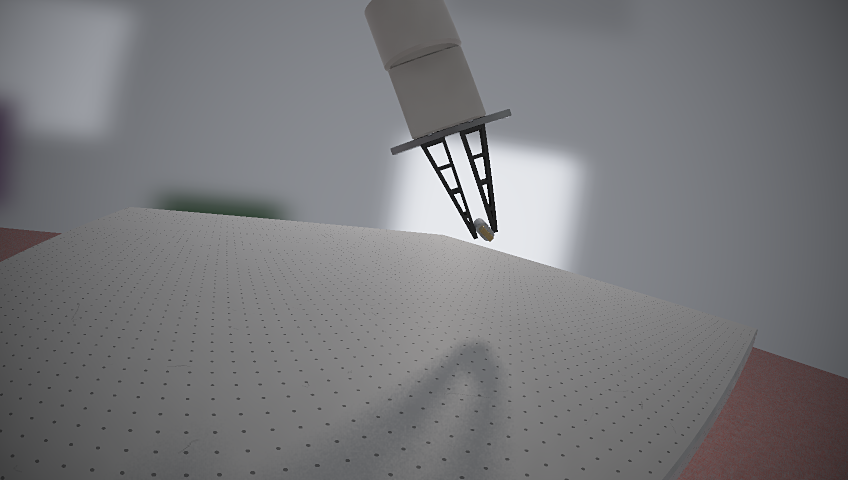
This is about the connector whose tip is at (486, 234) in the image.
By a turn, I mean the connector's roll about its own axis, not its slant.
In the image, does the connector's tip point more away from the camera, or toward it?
Toward
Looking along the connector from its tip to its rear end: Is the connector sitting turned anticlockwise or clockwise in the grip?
Anticlockwise
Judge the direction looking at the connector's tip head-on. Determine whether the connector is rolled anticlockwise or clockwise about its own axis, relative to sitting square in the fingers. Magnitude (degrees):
Anticlockwise, 26.0 degrees
